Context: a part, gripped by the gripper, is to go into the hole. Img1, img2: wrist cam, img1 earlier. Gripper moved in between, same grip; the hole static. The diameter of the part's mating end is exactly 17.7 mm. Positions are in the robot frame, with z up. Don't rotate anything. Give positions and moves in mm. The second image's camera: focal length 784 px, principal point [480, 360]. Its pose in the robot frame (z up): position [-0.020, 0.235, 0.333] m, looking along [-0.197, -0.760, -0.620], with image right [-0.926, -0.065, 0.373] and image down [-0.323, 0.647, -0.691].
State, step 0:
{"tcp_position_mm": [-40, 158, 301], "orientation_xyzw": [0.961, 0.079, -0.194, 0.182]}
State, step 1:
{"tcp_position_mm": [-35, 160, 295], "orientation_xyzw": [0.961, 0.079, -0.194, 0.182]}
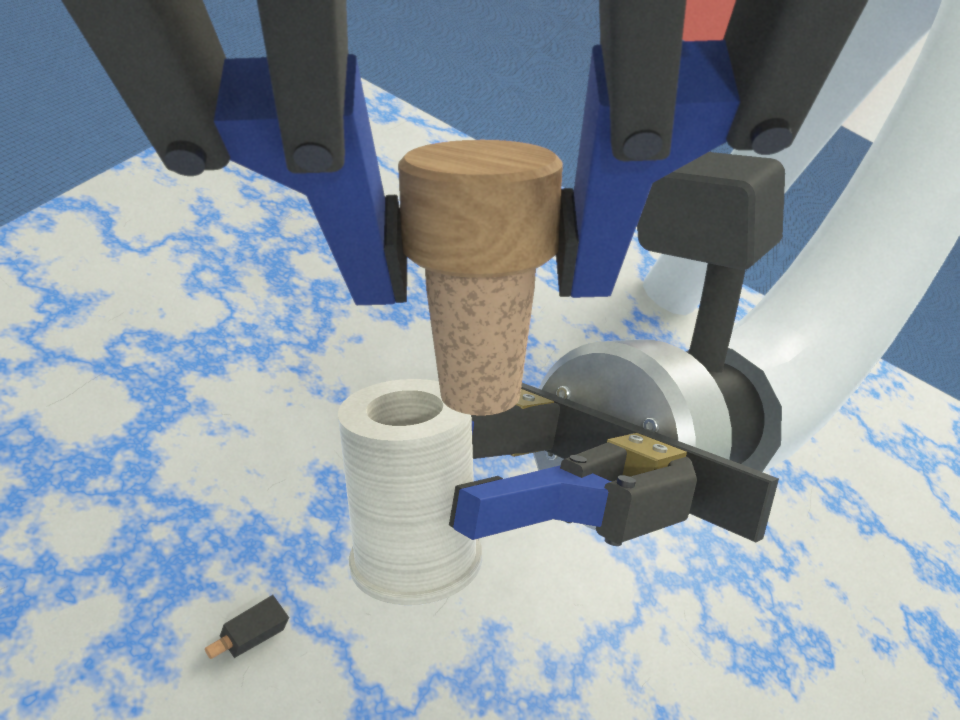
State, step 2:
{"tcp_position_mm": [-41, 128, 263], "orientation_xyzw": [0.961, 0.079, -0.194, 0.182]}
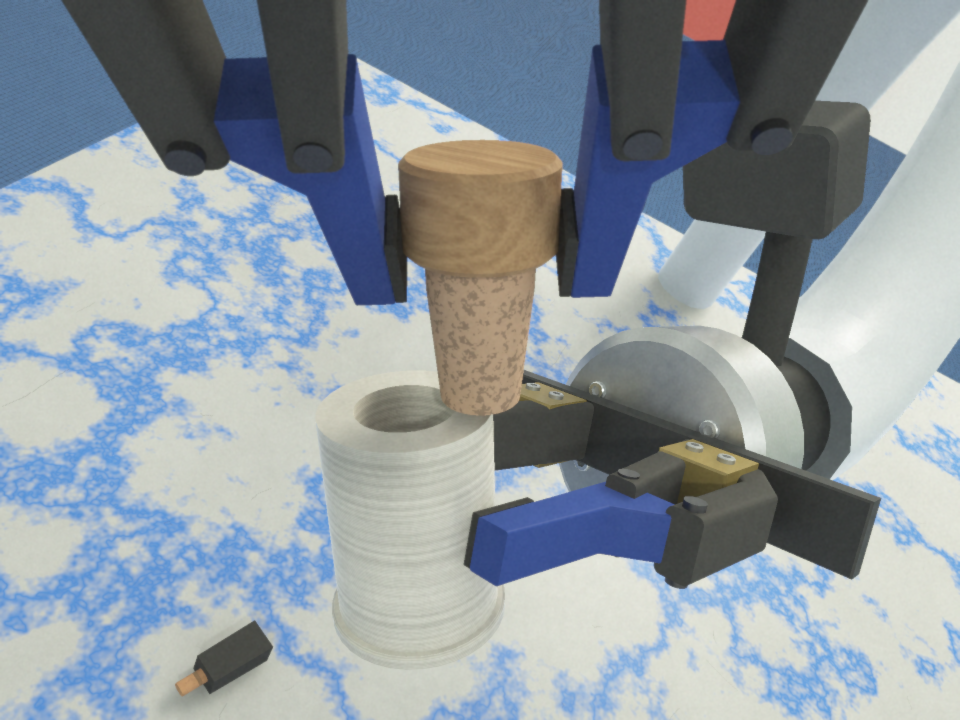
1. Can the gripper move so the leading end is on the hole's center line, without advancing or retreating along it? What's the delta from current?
[12, 1, -5]

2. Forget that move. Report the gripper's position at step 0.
[-40, 158, 301]

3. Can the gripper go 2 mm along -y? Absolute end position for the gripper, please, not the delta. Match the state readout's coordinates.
[-41, 126, 263]
